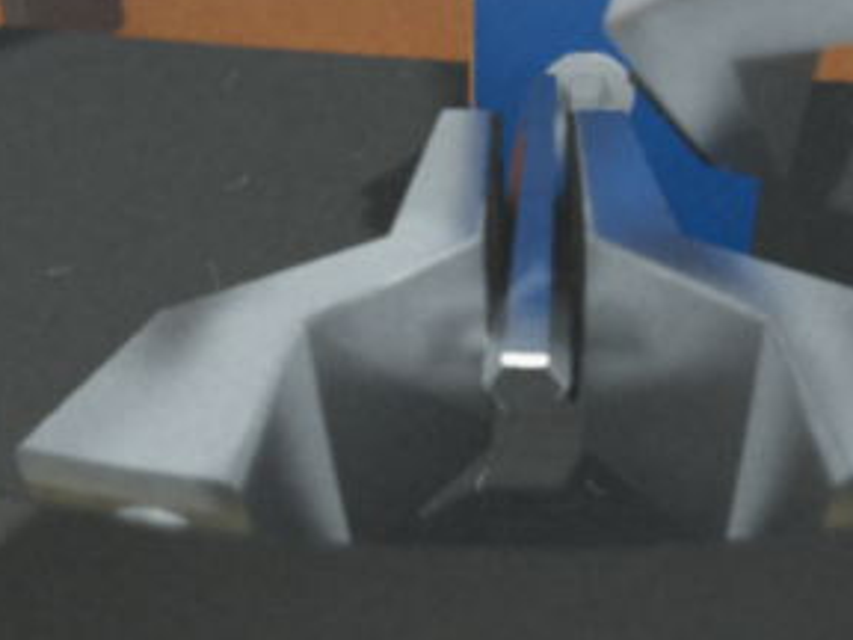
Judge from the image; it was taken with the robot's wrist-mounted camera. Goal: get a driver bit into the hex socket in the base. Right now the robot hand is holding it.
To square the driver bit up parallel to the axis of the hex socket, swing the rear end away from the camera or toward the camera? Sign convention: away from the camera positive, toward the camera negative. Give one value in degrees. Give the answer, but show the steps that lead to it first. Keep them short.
Tip at (545, 93)
50 mm back along its center line: (530, 318)
If it were straight, that would be at (542, 320)
The difference has a component of 2.2 px toward the camera
At about 9.22 px/mm, that's 2.2 / 9.22 = 0.2 mm
Its rear end leans asin(0.2 / 50) = 0° that way
Final answer: 0
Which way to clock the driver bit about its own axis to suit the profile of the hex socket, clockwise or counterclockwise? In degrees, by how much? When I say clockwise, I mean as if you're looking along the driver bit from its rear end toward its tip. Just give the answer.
Clockwise, 1 degree
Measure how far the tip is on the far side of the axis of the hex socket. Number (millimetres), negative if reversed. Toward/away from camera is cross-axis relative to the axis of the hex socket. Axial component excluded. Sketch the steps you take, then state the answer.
Tip at (545, 93), hex socket at (586, 99)
Gap along the axis ≈ 1.3 mm
Pushed straight in, it lands at (545, 89)
Its miss has a component of 11.6 px toward the camera
Scale that way ≈ 6.71 px/mm
Offset = 11.6 / 6.71 = 1.7 mm
Final answer: -1.7
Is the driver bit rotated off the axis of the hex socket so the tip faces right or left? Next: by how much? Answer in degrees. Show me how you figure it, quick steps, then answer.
Tip at (545, 93)
50 mm back along its center line: (530, 318)
If it were straight, that would be at (542, 320)
The difference has a component of 12.7 px left
At about 11.82 px/mm, that's 12.7 / 11.82 = 1.1 mm
Its rear end leans asin(1.1 / 50) = 1° that way, so its tip points right
Final answer: Right, 1 degree
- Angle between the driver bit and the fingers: 2 degrees
